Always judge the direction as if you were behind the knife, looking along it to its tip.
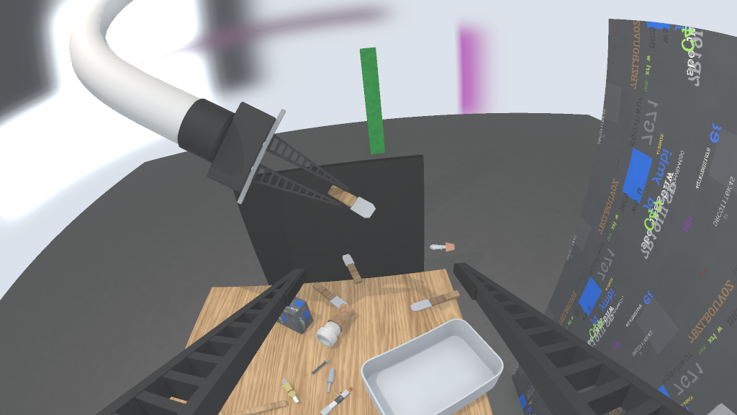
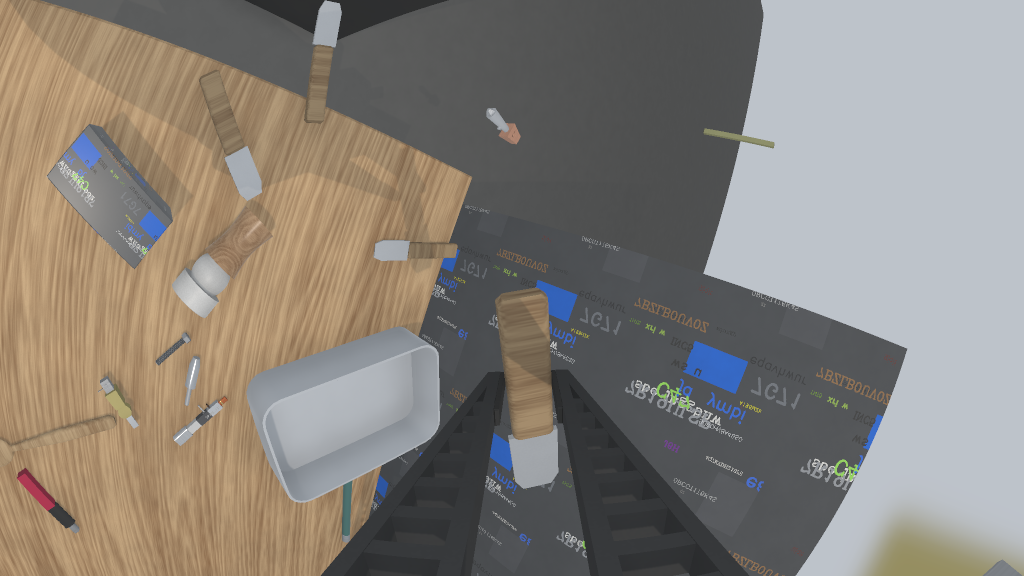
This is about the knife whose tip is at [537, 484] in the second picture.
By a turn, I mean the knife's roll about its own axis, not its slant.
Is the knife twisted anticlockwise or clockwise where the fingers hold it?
anticlockwise
